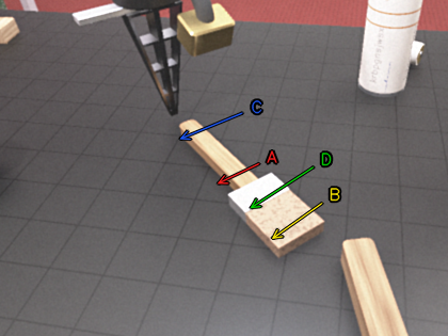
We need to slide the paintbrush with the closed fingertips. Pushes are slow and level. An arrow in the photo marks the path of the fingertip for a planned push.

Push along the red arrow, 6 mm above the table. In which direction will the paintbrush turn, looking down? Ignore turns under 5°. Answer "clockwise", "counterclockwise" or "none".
counterclockwise
